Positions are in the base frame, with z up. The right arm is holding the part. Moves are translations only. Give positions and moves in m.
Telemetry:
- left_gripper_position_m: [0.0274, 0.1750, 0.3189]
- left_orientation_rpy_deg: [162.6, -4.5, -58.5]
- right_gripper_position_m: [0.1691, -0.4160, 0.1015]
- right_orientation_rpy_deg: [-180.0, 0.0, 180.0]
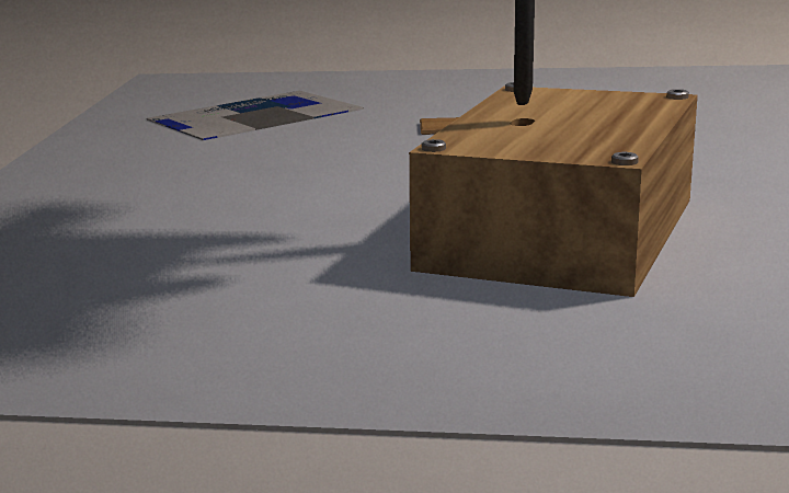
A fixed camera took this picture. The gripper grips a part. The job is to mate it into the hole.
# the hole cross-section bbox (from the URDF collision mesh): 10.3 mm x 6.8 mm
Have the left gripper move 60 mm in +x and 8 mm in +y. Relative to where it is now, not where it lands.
[0.0600, 0.0080, 0.0000]
